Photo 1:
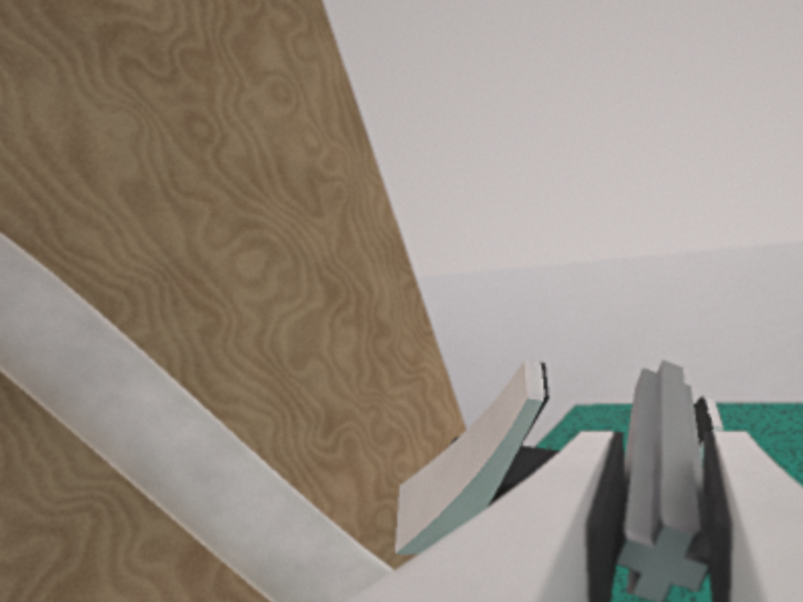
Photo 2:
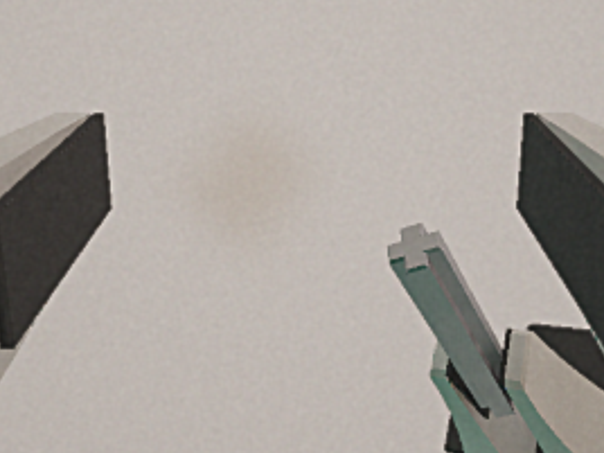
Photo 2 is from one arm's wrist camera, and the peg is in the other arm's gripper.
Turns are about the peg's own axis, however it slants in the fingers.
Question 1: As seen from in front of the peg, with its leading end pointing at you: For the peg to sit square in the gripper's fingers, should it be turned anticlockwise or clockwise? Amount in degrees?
22° clockwise
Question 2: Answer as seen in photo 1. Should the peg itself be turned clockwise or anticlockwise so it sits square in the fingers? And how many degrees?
22° anticlockwise
